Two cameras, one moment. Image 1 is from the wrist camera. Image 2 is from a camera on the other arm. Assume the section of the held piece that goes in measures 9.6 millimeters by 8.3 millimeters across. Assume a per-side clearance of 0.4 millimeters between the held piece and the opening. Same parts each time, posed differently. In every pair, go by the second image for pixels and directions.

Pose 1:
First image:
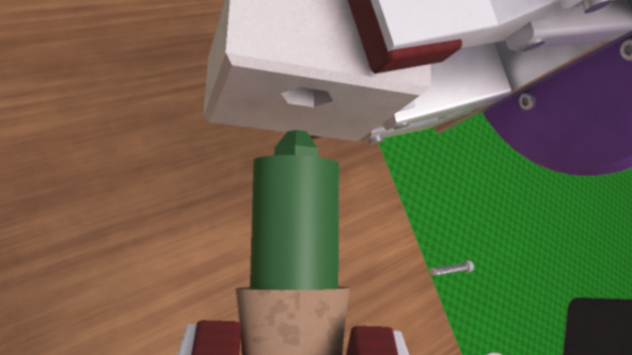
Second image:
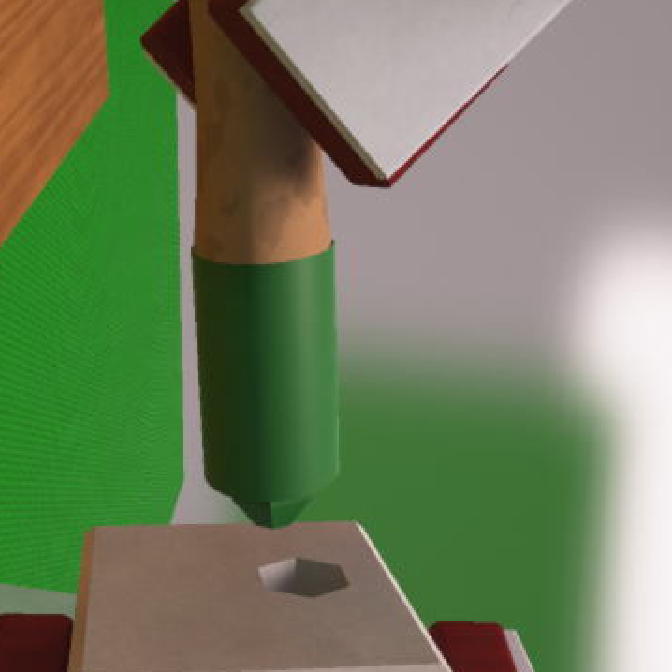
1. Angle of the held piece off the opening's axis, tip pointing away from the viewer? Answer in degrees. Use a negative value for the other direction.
4

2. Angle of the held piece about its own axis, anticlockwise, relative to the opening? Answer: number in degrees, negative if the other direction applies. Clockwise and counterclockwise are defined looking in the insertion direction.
-10

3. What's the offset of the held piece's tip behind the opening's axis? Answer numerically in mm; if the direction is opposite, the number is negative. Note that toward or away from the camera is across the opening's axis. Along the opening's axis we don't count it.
0.2

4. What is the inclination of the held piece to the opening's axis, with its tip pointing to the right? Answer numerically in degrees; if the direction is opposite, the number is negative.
4

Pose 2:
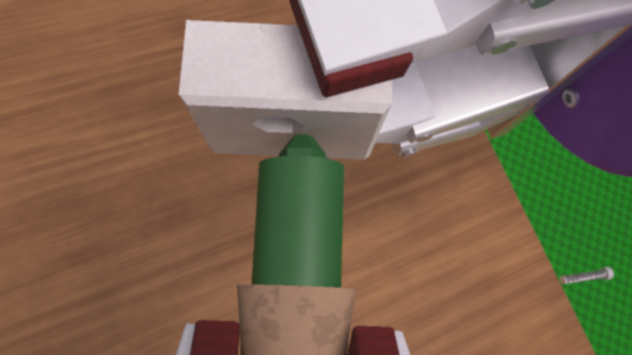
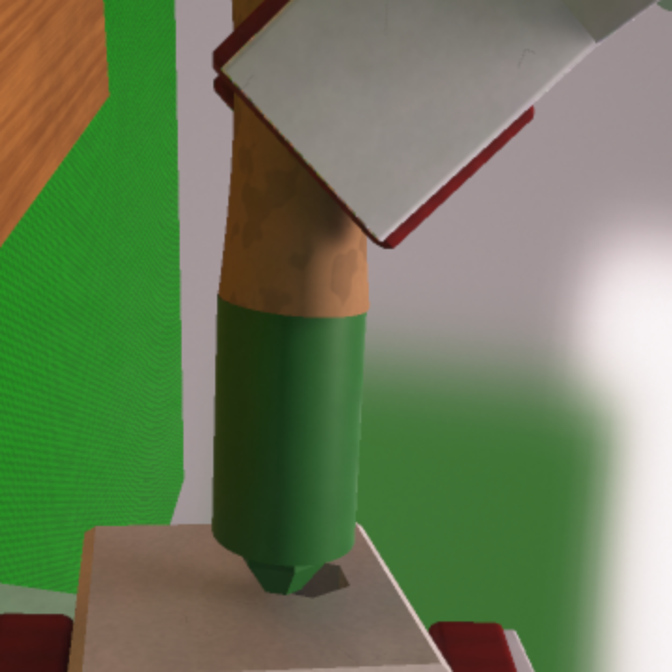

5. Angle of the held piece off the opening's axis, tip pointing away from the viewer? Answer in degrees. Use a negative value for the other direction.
0

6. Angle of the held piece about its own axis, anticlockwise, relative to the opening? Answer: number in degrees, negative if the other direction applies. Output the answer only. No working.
7

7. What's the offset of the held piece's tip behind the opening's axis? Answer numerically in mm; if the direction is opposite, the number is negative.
-5.4

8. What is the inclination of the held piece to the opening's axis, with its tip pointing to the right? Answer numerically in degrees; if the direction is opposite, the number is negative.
0

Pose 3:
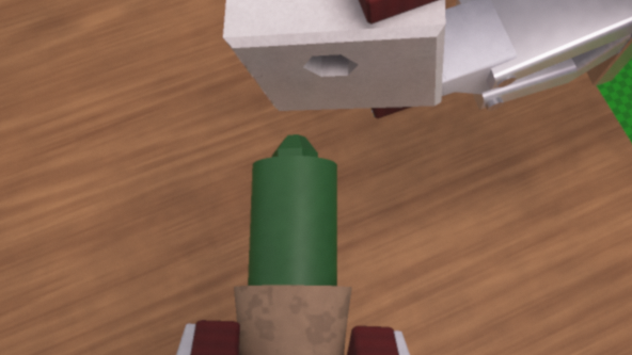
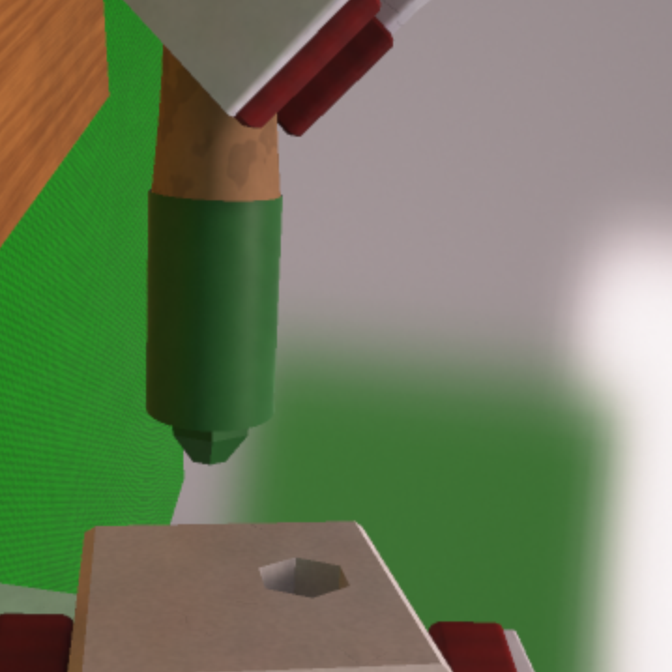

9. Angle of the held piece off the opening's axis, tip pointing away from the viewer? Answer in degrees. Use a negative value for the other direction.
2

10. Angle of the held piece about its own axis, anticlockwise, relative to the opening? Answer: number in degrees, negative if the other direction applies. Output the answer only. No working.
-1

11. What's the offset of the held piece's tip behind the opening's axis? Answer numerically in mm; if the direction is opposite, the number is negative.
7.2

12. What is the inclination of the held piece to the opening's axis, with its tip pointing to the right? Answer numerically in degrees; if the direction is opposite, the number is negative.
0

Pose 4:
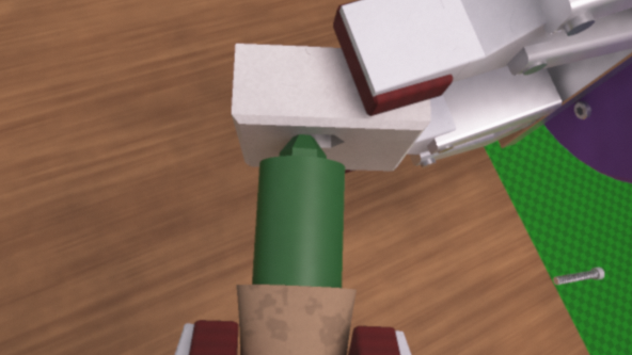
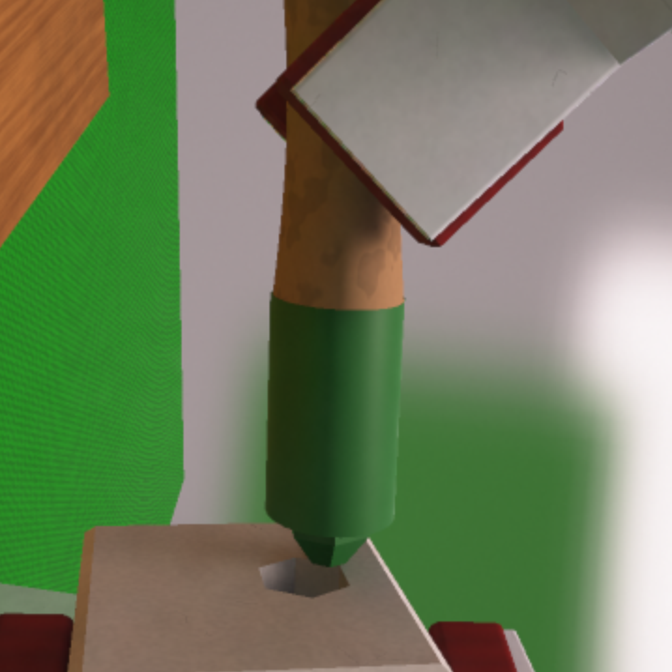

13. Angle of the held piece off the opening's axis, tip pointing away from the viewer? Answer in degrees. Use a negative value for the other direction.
-1

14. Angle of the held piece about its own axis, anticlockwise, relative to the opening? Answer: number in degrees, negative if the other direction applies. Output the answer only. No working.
-3

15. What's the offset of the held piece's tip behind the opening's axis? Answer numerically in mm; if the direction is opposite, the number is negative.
4.1

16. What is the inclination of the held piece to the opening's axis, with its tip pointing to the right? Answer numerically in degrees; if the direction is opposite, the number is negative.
1
